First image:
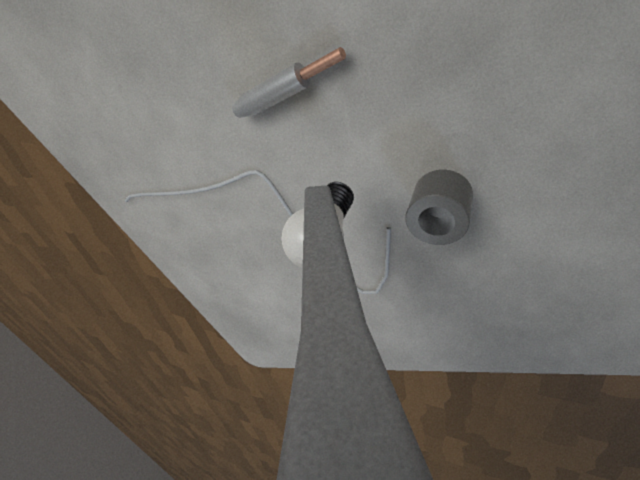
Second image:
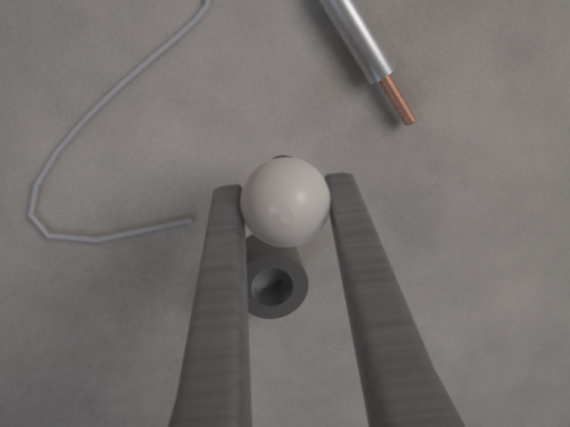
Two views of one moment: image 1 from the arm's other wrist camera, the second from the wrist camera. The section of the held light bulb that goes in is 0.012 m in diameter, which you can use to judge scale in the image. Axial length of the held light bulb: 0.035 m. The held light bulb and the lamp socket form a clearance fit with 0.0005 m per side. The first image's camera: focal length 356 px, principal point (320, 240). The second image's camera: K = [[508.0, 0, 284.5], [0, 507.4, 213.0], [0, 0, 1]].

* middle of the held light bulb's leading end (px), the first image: (340, 193)
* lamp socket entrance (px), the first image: (436, 221)
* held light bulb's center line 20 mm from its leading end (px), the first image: (319, 228)
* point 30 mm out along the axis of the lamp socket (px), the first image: (422, 277)
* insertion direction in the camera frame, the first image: [0.37, -0.62, 0.70]
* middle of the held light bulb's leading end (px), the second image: (282, 176)
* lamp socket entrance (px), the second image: (272, 287)
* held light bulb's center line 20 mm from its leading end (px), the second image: (284, 196)
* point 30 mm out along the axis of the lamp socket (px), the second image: (284, 343)
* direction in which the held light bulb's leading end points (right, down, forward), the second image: [-0.03, -0.31, 0.95]
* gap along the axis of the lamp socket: 4.2 mm
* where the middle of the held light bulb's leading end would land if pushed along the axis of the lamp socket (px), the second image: (280, 172)
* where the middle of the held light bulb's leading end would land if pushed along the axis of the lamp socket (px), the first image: (343, 188)

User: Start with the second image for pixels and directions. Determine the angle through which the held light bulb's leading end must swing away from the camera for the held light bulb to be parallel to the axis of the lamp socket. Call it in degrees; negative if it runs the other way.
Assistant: -2.7

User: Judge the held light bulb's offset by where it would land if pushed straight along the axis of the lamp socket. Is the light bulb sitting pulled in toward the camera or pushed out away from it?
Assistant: Pulled in toward the camera, 34.7 mm.

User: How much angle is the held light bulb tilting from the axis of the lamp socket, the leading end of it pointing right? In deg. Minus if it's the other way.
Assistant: 4.7

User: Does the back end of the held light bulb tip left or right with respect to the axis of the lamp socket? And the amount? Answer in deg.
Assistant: 4.7° left

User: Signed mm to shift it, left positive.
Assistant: 11.9 mm
